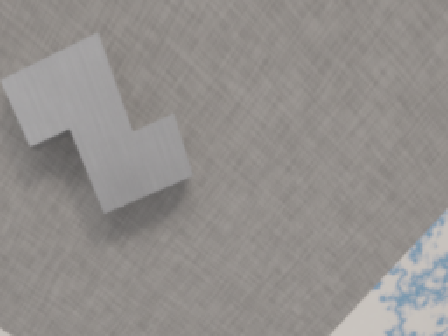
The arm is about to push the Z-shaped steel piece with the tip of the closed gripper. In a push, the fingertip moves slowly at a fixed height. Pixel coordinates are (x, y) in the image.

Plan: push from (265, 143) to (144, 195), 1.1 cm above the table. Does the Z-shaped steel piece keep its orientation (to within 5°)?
No.
